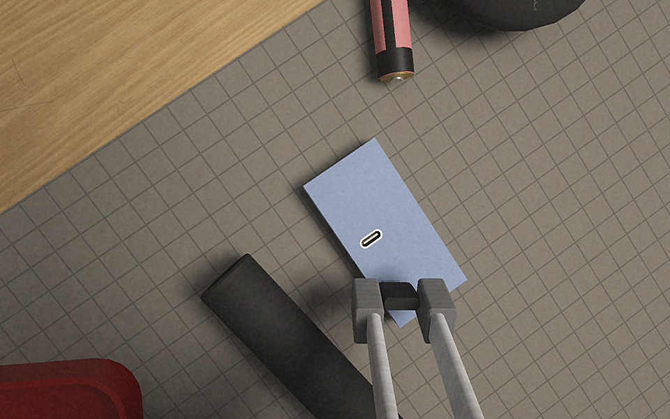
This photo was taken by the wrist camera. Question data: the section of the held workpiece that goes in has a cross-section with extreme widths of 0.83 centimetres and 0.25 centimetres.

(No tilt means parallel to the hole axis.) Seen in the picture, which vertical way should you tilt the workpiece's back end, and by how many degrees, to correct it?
Up, 4°
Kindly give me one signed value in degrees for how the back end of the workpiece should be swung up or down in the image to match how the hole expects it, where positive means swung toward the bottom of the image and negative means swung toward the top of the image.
-4°
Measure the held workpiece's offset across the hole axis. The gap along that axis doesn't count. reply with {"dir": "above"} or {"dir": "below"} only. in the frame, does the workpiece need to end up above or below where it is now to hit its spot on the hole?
{"dir": "above"}
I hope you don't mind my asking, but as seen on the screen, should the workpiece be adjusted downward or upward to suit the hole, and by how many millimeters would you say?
Upward, 17.3 mm
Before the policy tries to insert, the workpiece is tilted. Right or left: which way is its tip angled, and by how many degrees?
Right, 6 degrees
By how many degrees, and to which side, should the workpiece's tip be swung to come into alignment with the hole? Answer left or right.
6 degrees, left
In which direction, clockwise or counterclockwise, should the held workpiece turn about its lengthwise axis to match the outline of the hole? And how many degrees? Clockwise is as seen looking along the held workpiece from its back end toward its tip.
counterclockwise, 34°
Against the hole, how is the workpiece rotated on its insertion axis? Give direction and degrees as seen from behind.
Clockwise 34°
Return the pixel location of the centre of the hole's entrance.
(371, 238)
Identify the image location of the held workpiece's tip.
(390, 283)
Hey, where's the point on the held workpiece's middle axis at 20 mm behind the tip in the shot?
(399, 300)
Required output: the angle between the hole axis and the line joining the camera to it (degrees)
14°
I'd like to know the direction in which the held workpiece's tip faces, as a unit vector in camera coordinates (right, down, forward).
[0.00, -0.11, 0.99]
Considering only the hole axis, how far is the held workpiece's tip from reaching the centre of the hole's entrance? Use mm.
Unclear from nearly end-on: about 0 to 13 mm. A look from the side would settle it.
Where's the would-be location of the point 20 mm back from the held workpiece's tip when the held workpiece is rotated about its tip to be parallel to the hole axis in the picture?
(406, 296)
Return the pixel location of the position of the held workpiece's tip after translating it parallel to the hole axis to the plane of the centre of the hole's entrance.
(389, 281)
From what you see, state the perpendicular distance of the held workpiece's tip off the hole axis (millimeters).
18.8 mm
